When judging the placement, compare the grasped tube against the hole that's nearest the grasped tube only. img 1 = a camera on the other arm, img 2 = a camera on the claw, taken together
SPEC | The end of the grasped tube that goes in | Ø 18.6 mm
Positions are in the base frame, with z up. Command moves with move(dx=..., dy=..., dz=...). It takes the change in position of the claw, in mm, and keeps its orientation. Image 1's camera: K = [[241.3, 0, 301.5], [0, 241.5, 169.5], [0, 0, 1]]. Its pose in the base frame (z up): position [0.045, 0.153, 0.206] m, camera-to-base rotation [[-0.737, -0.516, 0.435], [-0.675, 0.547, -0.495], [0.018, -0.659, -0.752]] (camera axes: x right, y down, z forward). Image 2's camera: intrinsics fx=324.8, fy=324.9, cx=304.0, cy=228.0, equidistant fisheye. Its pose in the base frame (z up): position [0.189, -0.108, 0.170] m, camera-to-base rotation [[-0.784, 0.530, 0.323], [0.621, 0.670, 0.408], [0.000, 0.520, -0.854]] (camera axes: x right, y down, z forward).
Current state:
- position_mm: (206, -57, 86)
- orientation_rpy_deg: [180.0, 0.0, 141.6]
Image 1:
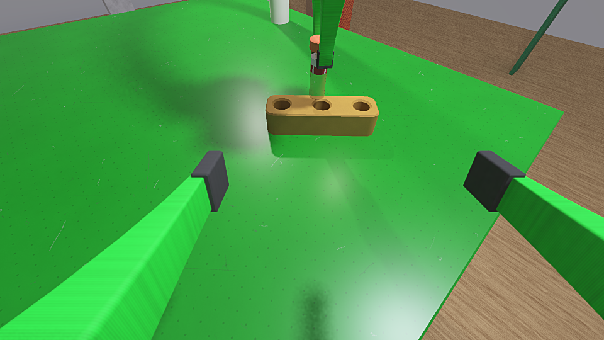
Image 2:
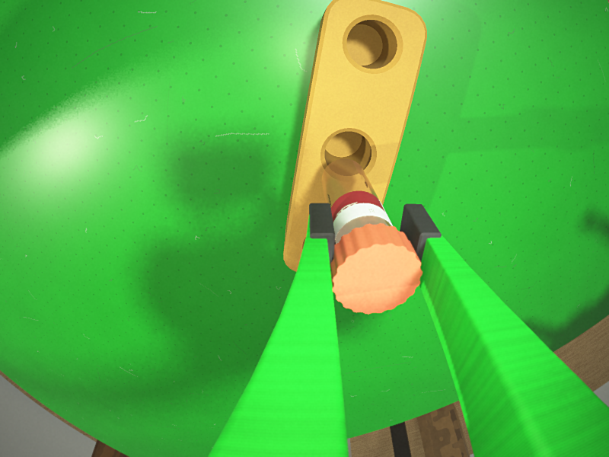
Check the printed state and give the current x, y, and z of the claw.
(206, -57, 86)
